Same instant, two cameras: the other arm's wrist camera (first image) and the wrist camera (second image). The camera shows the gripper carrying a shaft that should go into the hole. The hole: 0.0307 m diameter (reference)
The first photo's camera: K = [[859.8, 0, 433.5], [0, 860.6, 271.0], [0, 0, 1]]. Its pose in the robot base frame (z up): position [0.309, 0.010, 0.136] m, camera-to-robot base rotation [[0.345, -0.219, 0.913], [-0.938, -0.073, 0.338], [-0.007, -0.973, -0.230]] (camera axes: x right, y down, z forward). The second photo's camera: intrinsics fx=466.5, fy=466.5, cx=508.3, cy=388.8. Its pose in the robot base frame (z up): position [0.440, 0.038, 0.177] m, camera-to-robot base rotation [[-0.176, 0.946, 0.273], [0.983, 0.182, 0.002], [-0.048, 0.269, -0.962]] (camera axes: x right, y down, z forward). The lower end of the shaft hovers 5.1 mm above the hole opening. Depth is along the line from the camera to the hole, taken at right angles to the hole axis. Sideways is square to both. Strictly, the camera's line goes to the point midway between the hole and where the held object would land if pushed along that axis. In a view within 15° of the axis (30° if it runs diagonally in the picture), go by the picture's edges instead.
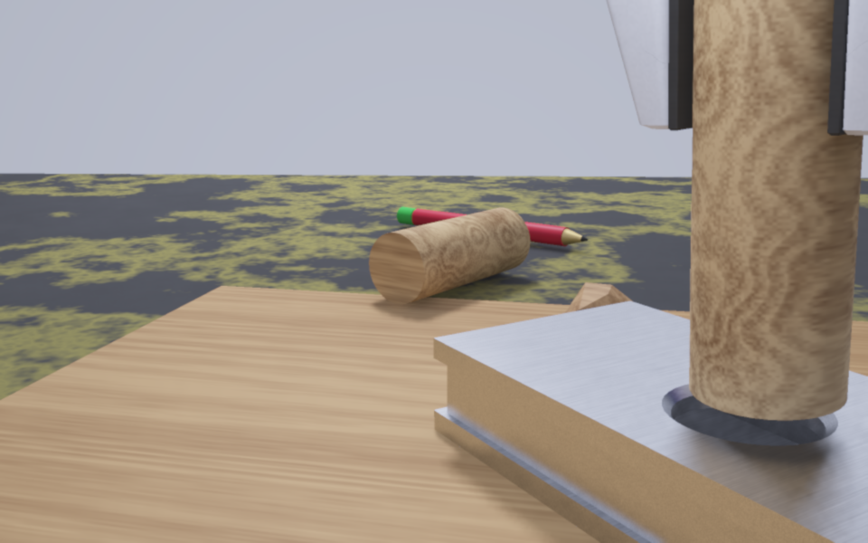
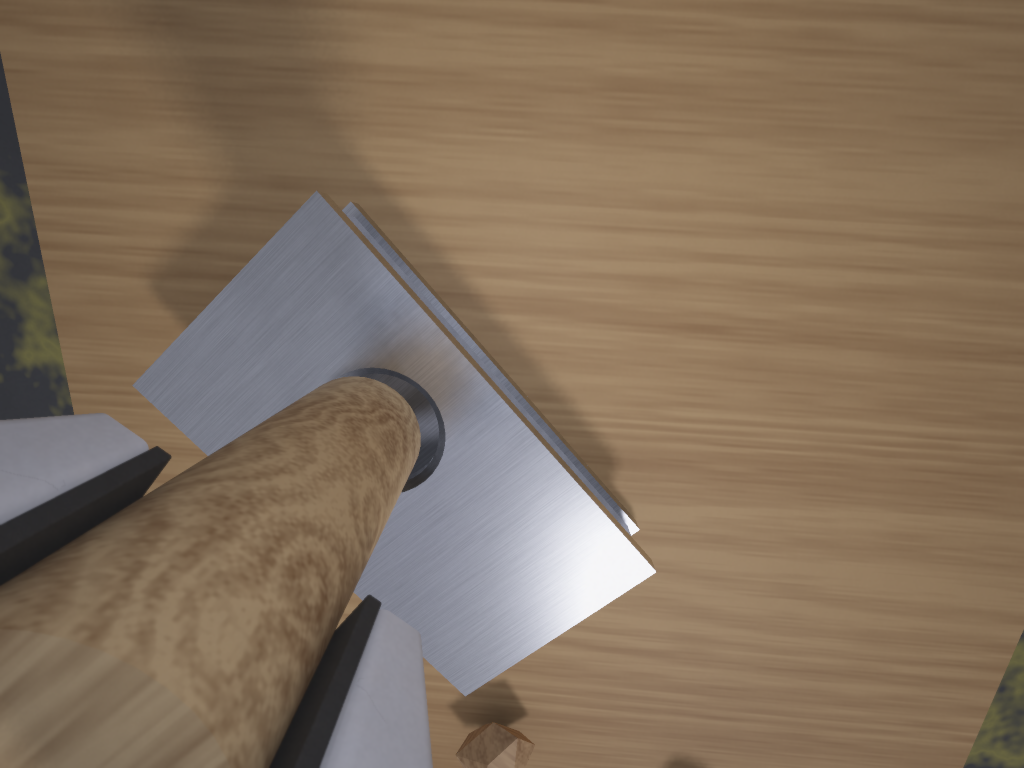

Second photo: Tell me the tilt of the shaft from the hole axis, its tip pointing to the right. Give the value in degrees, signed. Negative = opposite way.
-3
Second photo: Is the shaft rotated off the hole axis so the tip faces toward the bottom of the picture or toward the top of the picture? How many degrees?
Down, 1°
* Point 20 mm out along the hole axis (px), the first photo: (754, 318)
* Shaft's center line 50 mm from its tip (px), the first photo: (774, 146)
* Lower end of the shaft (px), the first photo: (765, 390)
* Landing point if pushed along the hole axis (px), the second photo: (365, 429)
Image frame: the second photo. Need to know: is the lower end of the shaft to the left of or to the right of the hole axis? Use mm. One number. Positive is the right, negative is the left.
-3
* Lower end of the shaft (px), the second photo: (358, 436)
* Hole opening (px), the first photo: (747, 410)
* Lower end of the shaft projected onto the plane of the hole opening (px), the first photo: (763, 413)
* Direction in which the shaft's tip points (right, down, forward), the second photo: [0.00, -0.25, 0.97]
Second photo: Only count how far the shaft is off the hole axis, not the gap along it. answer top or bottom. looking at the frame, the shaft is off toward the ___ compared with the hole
top
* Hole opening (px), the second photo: (378, 433)
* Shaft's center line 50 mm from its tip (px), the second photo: (248, 560)
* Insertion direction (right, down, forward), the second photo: [0.05, -0.27, 0.96]
